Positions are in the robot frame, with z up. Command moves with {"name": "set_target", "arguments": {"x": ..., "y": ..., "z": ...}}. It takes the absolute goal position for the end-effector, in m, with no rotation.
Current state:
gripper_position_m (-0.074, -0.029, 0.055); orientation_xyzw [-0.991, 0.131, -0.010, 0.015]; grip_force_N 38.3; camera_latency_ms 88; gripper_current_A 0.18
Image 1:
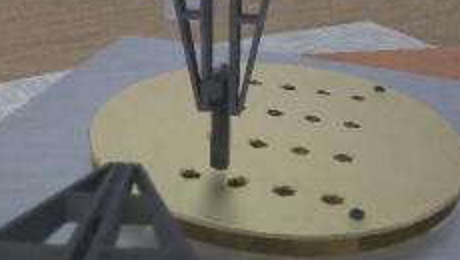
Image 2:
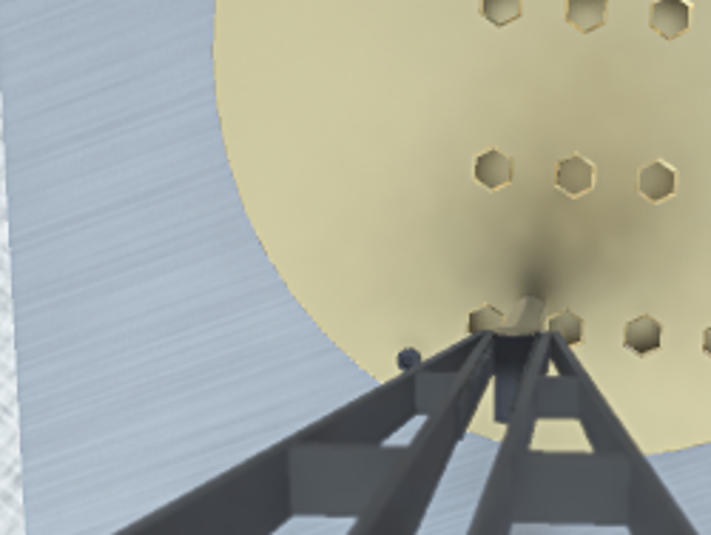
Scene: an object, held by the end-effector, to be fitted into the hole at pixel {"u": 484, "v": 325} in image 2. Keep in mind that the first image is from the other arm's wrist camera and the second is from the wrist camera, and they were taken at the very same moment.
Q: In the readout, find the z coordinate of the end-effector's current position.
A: 0.055
